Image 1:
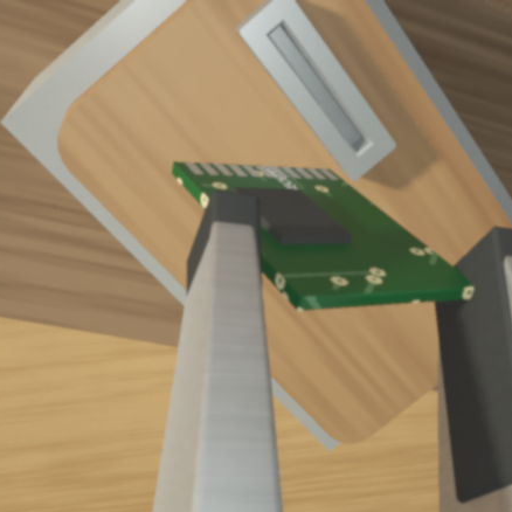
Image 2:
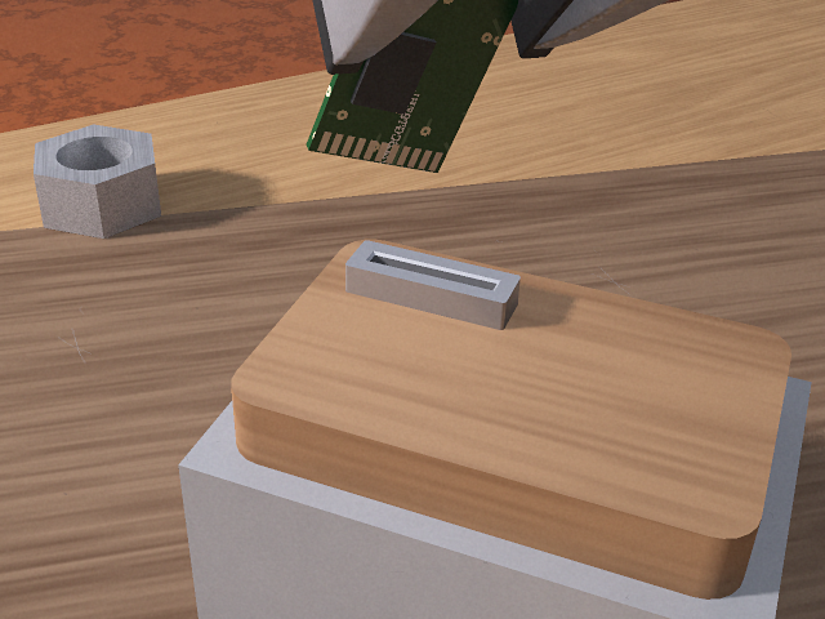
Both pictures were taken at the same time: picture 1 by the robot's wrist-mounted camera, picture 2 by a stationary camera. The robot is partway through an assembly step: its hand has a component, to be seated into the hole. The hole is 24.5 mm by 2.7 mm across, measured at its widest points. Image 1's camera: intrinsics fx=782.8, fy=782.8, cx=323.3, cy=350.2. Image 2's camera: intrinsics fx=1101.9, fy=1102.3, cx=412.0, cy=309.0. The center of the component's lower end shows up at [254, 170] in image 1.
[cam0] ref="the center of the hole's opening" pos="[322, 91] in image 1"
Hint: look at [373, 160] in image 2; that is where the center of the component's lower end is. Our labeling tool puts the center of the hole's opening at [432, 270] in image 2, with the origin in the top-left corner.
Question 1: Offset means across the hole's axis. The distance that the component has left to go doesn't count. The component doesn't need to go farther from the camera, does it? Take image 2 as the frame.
Yes, it does.
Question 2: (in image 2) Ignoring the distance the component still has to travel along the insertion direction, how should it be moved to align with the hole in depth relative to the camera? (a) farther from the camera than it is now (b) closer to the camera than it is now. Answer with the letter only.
a
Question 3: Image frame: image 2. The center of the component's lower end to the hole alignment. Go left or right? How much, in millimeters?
Right, 10.7 mm
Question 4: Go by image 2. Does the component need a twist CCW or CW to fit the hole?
It needs a 41° twist CW.
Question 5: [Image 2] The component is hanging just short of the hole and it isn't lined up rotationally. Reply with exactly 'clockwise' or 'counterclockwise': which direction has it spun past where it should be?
counterclockwise
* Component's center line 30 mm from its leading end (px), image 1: [376, 281]
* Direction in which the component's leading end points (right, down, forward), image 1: [-0.50, -0.55, 0.67]
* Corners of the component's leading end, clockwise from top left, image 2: [305, 145], [434, 168], [437, 173], [308, 151]
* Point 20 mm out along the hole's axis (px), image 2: [436, 175]
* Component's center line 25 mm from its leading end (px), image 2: [433, 22]
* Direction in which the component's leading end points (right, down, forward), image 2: [-0.38, 0.75, 0.55]
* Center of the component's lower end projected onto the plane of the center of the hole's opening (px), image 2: [372, 309]
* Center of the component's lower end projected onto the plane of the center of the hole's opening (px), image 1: [228, 129]
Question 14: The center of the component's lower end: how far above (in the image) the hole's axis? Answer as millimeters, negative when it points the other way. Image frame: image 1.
-5.5
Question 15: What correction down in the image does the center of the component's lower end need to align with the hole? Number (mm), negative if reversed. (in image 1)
-5.5
